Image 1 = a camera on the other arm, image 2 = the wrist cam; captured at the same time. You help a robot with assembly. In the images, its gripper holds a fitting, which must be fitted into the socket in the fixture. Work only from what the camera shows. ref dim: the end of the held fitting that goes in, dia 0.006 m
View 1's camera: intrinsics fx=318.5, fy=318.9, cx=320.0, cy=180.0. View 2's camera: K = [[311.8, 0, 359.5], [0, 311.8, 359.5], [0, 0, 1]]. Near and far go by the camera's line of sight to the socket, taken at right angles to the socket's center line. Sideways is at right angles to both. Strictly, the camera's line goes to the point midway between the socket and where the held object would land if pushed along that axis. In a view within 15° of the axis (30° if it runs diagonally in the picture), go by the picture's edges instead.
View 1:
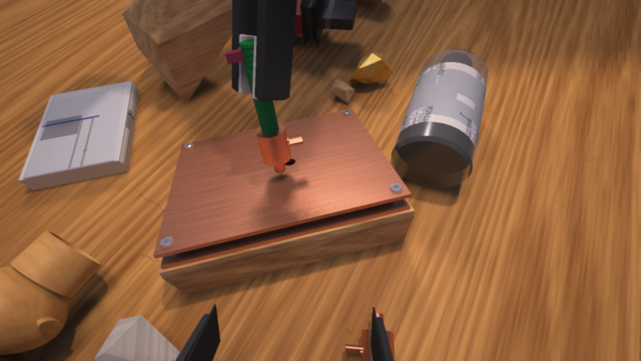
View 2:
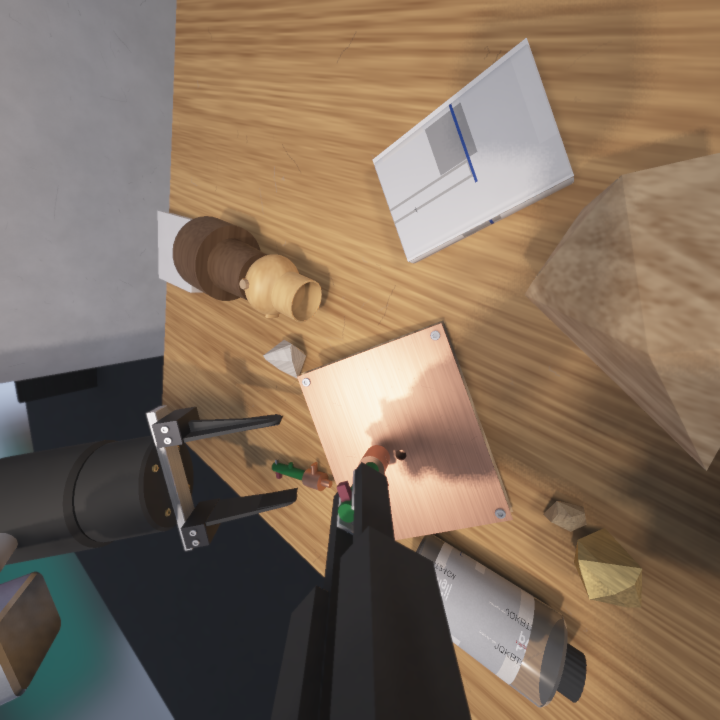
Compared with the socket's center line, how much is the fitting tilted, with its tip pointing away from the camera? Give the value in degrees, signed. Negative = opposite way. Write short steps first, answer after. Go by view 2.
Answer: If it were straight, the fitting would be seen about 25° from end-on
It's seen about 25° from end-on
Its rear end leans 25 - 25 = 0°
Answer: 0
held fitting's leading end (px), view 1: (280, 170)
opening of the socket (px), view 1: (289, 162)
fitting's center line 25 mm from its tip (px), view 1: (270, 130)
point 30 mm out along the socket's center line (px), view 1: (279, 115)
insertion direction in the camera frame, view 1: [0.12, 0.78, 0.62]
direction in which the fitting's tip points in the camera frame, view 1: [0.12, 0.78, 0.62]
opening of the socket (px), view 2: (400, 455)
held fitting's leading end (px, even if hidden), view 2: (380, 452)
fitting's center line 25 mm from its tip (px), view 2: (371, 469)
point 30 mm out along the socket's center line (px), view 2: (392, 477)
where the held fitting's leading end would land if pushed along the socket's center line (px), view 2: (381, 450)
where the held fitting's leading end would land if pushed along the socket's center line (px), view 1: (281, 174)
